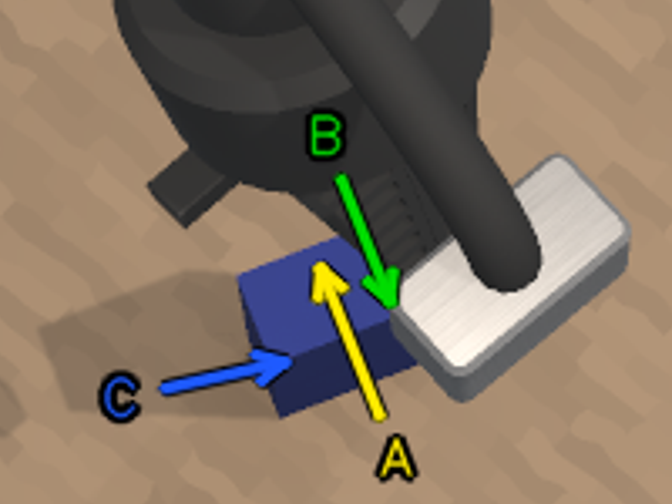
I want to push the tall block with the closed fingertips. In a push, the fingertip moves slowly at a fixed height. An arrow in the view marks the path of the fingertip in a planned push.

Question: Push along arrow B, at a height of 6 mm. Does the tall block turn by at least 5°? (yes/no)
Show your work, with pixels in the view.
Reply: The push goes from [340, 178] to [390, 301].
In the view, it goes mostly down.
The center of mass is at [334, 322]. Projected to the push's height, it's at [334, 349].
The push's line passes right of the center of mass.
Pushing down, right of the center of mass, turns it clockwise.
Answer: yes
